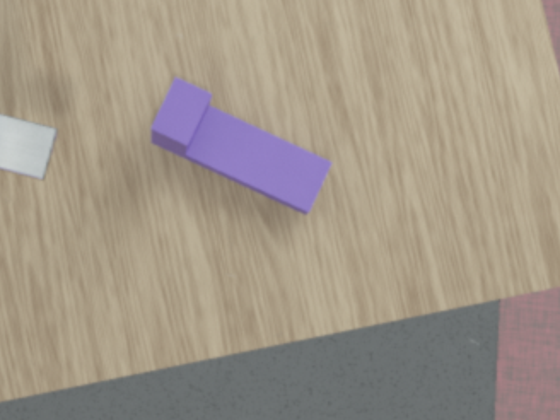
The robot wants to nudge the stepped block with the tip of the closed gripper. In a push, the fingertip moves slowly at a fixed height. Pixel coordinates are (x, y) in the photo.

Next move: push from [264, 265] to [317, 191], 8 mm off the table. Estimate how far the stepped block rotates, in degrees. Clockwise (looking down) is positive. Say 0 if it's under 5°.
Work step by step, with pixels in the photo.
In the photo, it goes mostly up.
The center of mass is at [221, 141].
The push's line passes right of the center of mass.
Pushing up, right of the center of mass, turns it counterclockwise.
Answer: -18
